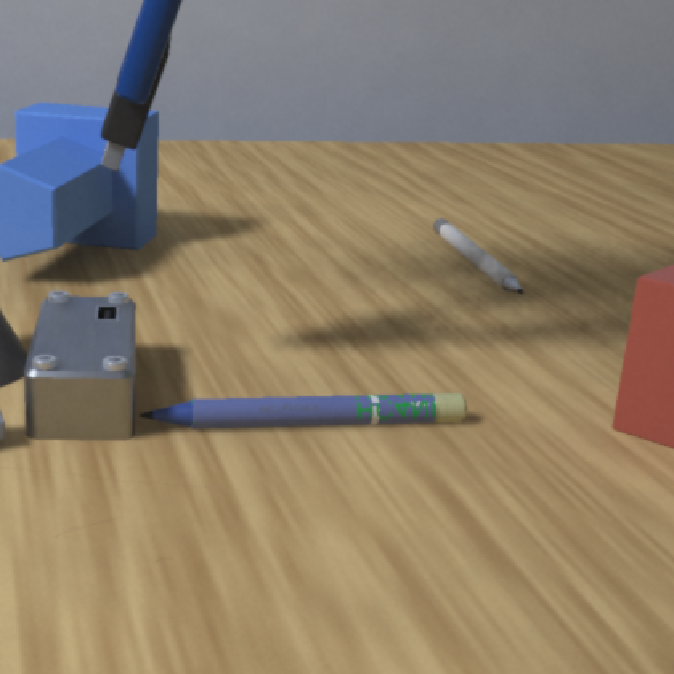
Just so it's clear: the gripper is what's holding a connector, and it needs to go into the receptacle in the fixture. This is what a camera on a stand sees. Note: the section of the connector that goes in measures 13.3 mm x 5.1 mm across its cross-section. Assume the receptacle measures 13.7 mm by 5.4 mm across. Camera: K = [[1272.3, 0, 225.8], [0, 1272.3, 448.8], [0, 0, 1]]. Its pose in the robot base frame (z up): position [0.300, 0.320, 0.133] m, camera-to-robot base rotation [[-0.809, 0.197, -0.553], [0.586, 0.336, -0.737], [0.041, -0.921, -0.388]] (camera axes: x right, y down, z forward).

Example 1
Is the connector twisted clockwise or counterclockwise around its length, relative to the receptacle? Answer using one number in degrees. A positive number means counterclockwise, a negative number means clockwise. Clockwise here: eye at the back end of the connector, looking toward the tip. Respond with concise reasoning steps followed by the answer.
Across its tip, its midline runs from (101, 161) to (118, 167)
Matched to the receptacle, that would run from (101, 161) to (118, 167)
So it's rolled about 0°
So: 0
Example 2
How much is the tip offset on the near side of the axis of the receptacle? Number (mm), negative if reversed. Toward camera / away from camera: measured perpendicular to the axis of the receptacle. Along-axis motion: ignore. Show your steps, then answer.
Tip at (109, 164), receptacle at (107, 313)
Gap along the axis ≈ 44.5 mm
Pushed straight in, it lands at (108, 311)
Its miss has a component of 1.3 px to the far side
Scale that way ≈ 0.96 px/mm
Offset = 1.3 / 0.96 = 1.4 mm
So: -1.4
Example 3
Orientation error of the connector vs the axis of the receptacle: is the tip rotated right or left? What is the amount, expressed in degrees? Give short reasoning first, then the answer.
Tip at (109, 164)
10 mm back along its center line: (120, 131)
If it were straight, that would be at (109, 129)
The difference has a component of 11.1 px right
At about 3.48 px/mm, that's 11.1 / 3.48 = 3.2 mm
Its back end leans asin(3.2 / 10) = 19° that way, so its tip points left
So: 19 deg left
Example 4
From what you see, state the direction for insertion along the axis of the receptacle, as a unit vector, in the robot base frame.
[0.00, 0.00, -1.00]
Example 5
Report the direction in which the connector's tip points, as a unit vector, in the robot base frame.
[0.28, -0.16, -0.95]
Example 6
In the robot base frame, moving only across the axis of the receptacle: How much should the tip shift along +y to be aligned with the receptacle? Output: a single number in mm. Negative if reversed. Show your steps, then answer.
Move right ≈ -0.6 mm, along [-0.86, 0.52, 0.00]
Move to the far side ≈ -1.4 mm, along [-0.52, -0.86, 0.00]
y: -0.6 × 0.52 + -1.4 × -0.86 = 0.9 mm
So: 0.9
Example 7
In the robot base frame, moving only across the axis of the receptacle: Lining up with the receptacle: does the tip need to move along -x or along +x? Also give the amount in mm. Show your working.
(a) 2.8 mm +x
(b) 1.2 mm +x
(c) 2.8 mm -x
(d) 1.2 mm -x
Move right ≈ -0.6 mm, along [-0.86, 0.52, 0.00]
Move to the far side ≈ -1.4 mm, along [-0.52, -0.86, 0.00]
x: -0.6 × -0.86 + -1.4 × -0.52 = 1.2 mm
So: b
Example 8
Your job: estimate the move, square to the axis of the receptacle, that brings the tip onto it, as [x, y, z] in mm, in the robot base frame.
[1.2, 0.9, 0.0]
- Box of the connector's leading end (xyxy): [100, 157, 118, 171]
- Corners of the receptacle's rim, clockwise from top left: (98, 306), (116, 306), (115, 319), (97, 319)
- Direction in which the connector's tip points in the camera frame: [-0.36, 0.87, 0.33]
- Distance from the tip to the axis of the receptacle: 1.5 mm
